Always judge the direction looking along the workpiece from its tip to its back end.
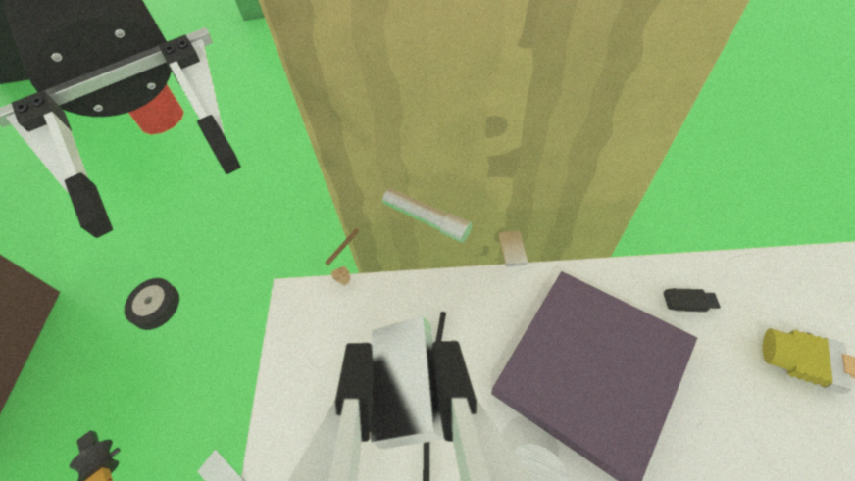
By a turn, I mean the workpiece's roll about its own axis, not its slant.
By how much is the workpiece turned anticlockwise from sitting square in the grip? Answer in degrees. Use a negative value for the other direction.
-26.0
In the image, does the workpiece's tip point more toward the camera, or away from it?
away
